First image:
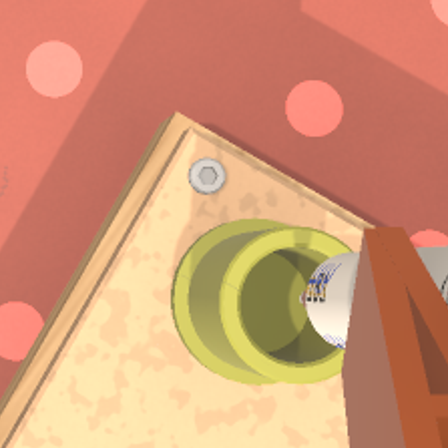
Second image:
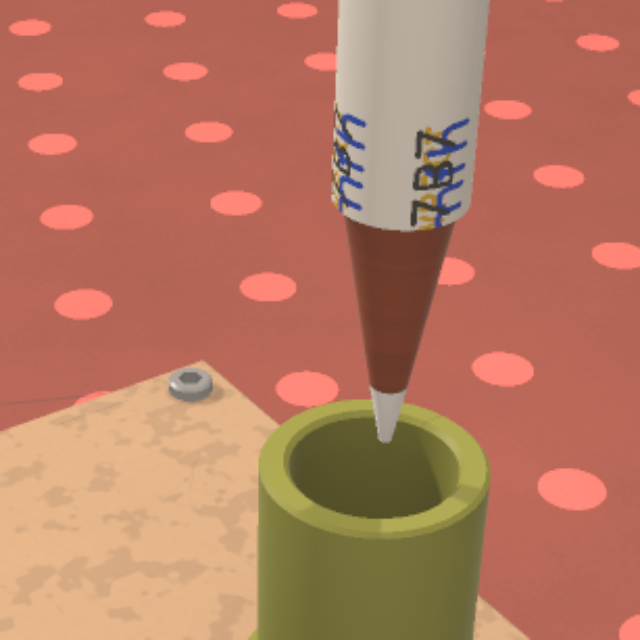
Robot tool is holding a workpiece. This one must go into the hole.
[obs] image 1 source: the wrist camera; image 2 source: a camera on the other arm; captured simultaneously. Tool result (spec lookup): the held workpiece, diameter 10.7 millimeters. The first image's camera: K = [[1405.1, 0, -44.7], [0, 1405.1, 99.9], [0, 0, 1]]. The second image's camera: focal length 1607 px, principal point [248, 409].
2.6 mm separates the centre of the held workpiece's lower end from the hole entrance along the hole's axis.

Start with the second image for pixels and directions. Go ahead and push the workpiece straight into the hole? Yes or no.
Yes. It's lined up and straight, so guide it straight in.
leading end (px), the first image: [303, 298]
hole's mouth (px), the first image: [298, 304]
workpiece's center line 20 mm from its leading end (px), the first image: [347, 300]
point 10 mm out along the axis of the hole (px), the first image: [318, 306]
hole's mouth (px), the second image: [374, 461]
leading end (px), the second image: [385, 439]
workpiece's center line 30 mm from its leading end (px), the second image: [406, 109]
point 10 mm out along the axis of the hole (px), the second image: [380, 363]
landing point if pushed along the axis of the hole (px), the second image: [383, 464]
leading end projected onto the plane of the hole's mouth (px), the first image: [298, 298]
